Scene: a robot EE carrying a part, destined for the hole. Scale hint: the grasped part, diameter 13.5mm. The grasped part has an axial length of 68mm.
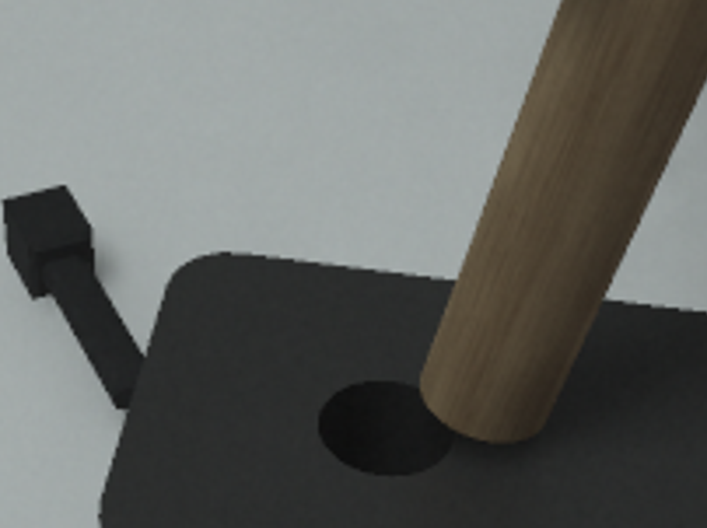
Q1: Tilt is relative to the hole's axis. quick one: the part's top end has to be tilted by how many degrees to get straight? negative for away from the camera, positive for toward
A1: +3°
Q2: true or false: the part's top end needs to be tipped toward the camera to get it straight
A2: true
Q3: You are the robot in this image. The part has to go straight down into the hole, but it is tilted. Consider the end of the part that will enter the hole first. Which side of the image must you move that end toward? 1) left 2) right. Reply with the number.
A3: 2
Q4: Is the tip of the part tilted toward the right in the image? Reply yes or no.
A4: no
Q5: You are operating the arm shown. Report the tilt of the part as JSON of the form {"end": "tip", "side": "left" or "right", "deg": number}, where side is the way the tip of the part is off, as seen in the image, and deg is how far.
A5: {"end": "tip", "side": "left", "deg": 8}
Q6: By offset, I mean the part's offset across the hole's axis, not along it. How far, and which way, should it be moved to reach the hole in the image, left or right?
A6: 9 mm left
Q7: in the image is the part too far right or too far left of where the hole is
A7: too far right
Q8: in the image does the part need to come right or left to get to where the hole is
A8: left
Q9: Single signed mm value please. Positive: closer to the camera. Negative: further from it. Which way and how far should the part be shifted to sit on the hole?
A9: 4
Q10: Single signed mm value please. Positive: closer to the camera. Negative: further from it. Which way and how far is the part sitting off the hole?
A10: -4
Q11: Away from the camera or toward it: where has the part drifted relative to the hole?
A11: Away from it
